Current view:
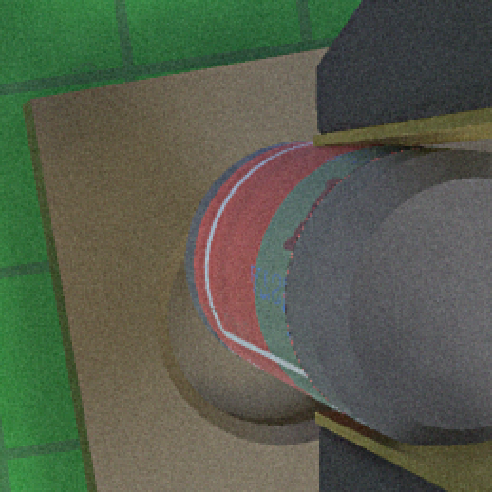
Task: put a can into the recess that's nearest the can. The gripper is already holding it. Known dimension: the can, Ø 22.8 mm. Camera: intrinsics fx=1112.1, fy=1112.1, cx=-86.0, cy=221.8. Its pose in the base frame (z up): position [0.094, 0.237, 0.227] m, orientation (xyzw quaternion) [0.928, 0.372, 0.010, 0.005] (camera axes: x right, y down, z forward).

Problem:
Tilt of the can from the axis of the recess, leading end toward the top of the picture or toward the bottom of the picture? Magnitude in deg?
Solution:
Up, 3°
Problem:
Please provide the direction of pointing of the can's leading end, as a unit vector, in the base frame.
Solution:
[-0.12, -0.01, -0.99]
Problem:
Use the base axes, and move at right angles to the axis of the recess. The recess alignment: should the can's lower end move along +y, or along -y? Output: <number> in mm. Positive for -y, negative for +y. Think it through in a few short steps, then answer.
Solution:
Move toward the bottom of the picture ≈ 6.9 mm, along [0.52, -0.86, 0.00]
Move to the far side ≈ 9.3 mm, along [0.86, 0.52, 0.00]
y: 6.9 × -0.86 + 9.3 × 0.52 = -1.1 mm
=> 1.1
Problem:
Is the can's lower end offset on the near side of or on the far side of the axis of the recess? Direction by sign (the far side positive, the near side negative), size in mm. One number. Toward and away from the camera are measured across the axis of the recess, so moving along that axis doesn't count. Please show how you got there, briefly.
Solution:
Leading end at (287, 254), recess at (282, 317)
Gap along the axis ≈ 23.0 mm
Pushed straight in, it lands at (221, 245)
Its miss has a component of 76.0 px to the near side
Scale that way ≈ 8.18 px/mm
Offset = 76.0 / 8.18 = 9.3 mm
=> -9.3
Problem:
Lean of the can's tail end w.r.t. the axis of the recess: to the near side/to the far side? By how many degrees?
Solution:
Far side, 6°
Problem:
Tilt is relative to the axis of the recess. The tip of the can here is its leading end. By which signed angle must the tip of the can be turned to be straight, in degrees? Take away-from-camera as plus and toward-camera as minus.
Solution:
+6°
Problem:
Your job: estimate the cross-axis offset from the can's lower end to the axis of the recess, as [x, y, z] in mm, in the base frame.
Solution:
[11.5, -1.1, 0.0]
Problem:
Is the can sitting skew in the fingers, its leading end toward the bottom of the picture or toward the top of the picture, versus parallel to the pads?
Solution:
Up
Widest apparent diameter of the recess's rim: 223 px
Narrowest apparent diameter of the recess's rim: 220 px
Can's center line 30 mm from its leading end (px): (465, 303)
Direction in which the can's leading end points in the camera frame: [-0.11, -0.09, 0.99]
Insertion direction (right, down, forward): [-0.02, -0.02, 1.00]
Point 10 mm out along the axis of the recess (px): (313, 326)
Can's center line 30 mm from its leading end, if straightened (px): (430, 272)
